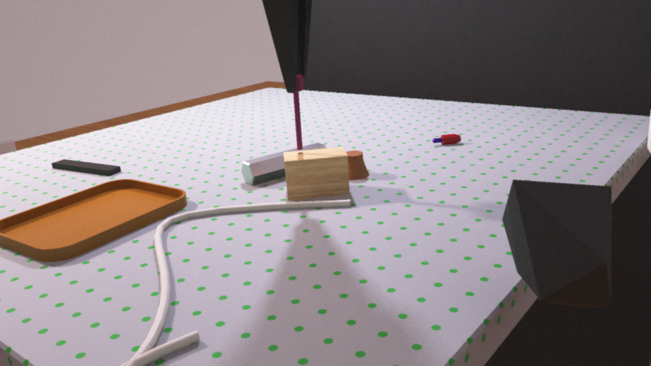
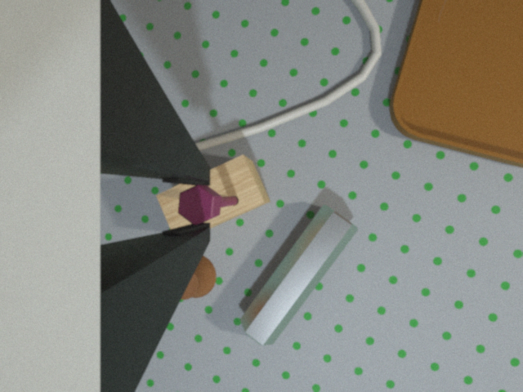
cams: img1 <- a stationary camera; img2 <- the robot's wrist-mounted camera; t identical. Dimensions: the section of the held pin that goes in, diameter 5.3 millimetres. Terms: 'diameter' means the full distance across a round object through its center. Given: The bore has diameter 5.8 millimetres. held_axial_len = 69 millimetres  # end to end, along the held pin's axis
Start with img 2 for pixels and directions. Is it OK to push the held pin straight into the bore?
Yes. It's lined up and straight, so slide it straight in.
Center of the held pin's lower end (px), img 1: (299, 149)
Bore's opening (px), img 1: (300, 153)
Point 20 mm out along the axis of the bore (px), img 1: (298, 132)
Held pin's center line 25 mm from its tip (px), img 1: (298, 123)
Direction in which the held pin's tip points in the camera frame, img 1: [0.05, 0.95, 0.32]
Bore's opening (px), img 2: (233, 200)
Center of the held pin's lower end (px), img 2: (232, 200)
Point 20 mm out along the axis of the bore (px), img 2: (226, 201)
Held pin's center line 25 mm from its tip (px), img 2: (222, 201)
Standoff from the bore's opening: 3.8 mm
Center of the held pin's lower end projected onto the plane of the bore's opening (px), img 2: (234, 200)
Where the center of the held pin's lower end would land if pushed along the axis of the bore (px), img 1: (300, 153)
